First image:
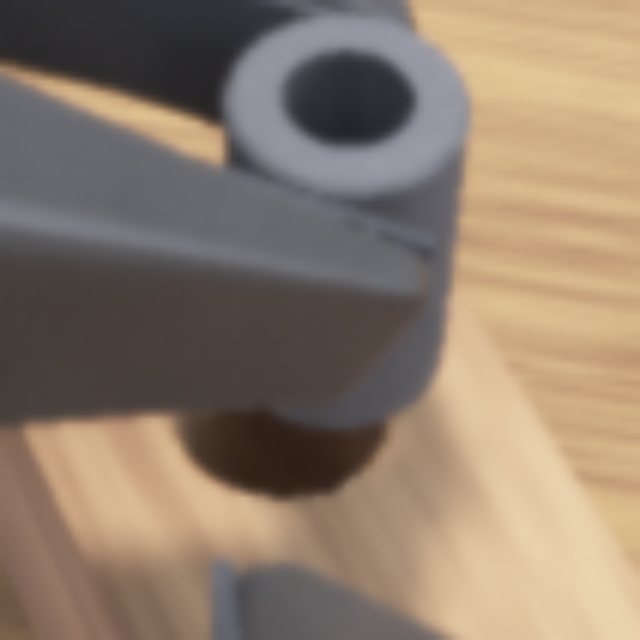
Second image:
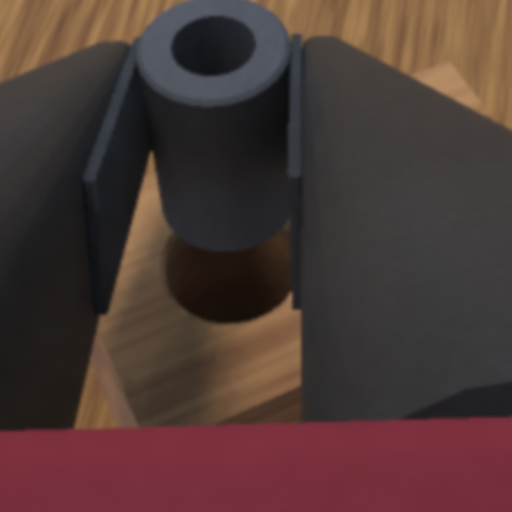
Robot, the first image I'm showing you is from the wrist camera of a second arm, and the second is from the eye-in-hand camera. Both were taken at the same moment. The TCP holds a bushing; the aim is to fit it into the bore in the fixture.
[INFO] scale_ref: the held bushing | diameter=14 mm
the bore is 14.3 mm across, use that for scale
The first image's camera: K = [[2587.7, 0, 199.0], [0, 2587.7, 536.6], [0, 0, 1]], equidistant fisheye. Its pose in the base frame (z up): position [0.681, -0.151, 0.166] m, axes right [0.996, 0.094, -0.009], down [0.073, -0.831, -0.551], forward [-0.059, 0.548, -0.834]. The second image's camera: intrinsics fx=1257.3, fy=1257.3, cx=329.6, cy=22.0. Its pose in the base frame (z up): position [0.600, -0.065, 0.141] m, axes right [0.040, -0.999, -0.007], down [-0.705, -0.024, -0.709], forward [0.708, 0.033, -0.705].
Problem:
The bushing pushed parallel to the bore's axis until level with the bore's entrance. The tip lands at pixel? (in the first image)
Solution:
[330, 406]

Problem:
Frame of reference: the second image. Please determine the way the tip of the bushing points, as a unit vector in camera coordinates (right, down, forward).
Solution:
[0.01, 0.71, 0.70]

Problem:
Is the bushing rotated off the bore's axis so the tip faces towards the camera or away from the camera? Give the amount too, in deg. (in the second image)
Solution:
0°

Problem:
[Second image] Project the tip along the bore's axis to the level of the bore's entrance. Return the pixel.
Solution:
[233, 236]

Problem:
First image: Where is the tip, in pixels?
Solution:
[334, 338]

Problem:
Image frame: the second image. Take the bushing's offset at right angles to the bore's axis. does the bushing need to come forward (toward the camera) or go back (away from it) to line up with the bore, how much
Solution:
forward, 3.2 mm

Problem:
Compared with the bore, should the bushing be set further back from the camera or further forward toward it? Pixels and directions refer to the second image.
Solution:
Further forward

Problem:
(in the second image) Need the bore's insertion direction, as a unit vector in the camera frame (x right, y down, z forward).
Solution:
[0.01, 0.71, 0.71]

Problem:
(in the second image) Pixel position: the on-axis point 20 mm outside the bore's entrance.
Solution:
[219, 139]

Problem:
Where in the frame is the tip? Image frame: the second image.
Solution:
[228, 195]

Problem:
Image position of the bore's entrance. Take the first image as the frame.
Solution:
[281, 405]

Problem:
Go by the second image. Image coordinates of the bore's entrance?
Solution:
[232, 261]

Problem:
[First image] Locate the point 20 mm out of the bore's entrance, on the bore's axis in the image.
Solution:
[286, 205]

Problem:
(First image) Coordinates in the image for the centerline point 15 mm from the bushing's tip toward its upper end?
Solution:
[343, 181]

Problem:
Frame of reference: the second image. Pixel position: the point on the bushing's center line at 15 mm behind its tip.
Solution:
[218, 98]
